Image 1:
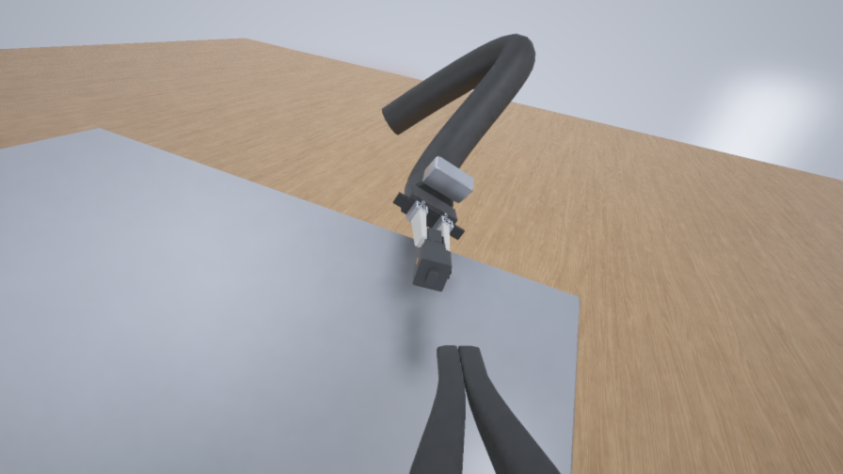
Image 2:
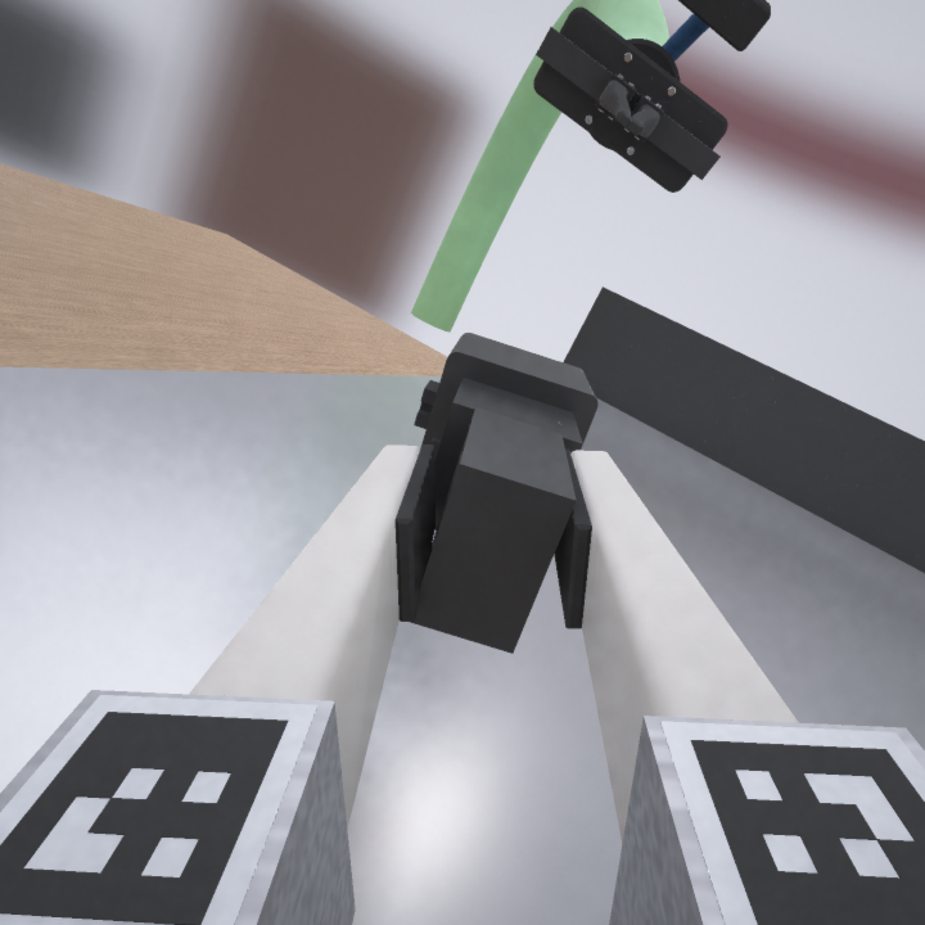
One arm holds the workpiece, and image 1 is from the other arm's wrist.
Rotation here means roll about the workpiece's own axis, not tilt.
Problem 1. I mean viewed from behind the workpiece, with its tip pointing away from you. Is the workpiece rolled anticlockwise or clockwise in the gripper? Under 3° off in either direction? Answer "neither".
Clockwise
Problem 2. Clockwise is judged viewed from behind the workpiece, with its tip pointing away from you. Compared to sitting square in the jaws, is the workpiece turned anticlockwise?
No
